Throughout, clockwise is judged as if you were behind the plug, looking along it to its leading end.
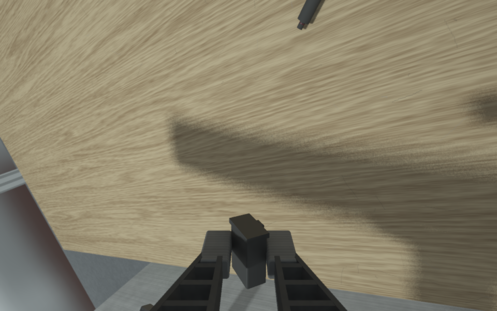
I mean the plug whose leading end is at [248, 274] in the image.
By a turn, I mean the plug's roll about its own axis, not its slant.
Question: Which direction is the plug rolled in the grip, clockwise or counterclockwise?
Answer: Counterclockwise

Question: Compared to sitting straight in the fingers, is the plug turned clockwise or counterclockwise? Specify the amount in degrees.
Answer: Counterclockwise, 26.2°
